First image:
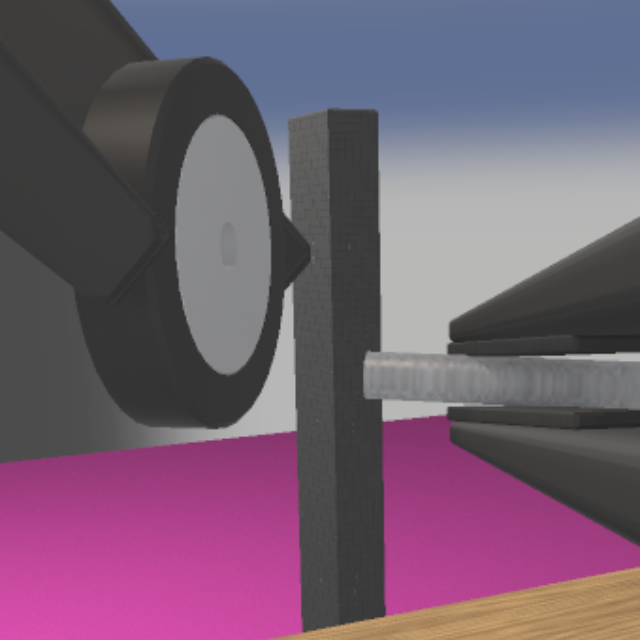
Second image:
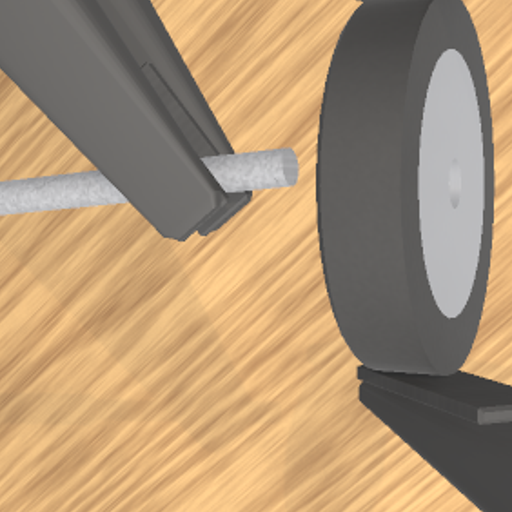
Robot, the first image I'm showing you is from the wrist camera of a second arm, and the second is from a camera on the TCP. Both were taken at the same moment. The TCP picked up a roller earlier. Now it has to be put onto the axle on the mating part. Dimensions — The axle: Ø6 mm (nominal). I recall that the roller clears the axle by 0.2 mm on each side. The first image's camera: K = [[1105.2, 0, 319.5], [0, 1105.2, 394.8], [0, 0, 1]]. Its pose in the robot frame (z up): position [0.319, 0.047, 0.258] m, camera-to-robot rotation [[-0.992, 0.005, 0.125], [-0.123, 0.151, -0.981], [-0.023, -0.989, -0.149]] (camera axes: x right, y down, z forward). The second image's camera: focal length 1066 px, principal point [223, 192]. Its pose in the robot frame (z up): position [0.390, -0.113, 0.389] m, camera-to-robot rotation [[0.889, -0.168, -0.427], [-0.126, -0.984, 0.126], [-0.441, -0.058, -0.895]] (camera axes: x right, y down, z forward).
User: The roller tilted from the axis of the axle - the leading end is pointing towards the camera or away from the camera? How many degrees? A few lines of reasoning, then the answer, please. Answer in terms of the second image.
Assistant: If it were straight, the roller would be seen about 70° from end-on
It's seen about 72° from end-on
Its back end leans 72 - 70 = 2° away from the camera, so its leading end points towards the camera
Final answer: Towards, 2°

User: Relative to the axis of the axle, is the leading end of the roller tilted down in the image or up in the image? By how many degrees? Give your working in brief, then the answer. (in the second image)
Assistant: Leading end at [379, 183]
10 mm back along its center line: [455, 183]
If it were straight, that would be at [454, 176]
The difference has a component of 7.2 px down in the image
At about 7.91 px/mm, that's 7.2 / 7.91 = 0.9 mm
Its back end leans asin(0.9 / 10) = 5° that way, so its leading end points up in the image
Final answer: Up, 5°

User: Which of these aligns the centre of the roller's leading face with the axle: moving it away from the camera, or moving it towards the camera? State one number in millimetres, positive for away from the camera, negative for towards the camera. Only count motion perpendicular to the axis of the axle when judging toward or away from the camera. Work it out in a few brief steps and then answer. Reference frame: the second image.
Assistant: The second image: leading end at [379, 183], axle at [290, 166]
The first image: leading end at [228, 246], axle at [367, 375]
Let g be the gap along the axis, d the offset away from the second image's camera, and s the offset downward in the second image
s ≈ 3.6 mm
In the second image it looks 11.3 mm out along the axis: 0.91 g + 0.41 d - 0.01 s = 11.3
In the first image it looks -16.1 mm across the axis (down is positive): 1.0 d - 0.03 s = -16.1
Solving: g = 19.7 mm, d = -16.0 mm
Final answer: 16.0
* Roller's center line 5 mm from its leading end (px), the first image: [193, 247]
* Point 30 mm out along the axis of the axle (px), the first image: [140, 365]
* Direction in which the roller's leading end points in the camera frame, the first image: [0.96, 0.02, -0.29]
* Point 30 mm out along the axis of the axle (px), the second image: [486, 145]
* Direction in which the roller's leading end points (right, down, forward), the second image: [-0.90, 0.00, 0.44]
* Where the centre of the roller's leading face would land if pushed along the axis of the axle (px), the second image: [246, 196]
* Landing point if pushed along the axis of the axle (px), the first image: [376, 249]
